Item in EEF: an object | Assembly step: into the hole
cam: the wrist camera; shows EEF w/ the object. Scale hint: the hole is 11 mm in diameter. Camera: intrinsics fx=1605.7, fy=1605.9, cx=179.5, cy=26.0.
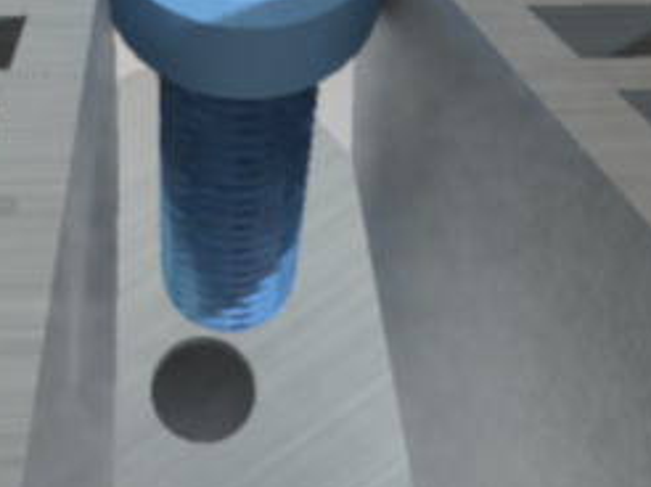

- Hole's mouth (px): x=203, y=389
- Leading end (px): x=227, y=274
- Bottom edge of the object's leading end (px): x=229, y=334
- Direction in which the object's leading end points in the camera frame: [0.00, 0.59, 0.81]
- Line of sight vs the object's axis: 28 degrees
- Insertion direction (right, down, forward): [0.00, 0.36, 0.93]

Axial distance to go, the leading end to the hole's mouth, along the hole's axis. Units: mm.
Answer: Hard to tell when looking along the axis: probably 38 to 56 mm. A look from the side would settle it.
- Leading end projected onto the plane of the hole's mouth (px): x=214, y=384

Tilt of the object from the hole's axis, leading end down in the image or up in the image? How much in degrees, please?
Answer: 15 degrees down

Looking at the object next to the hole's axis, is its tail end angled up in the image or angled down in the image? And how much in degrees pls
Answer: 15 degrees up

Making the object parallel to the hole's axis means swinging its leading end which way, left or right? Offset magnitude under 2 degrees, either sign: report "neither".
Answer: neither

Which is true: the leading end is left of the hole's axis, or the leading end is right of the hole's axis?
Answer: Right

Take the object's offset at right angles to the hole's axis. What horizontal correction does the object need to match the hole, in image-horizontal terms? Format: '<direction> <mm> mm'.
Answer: left 1 mm
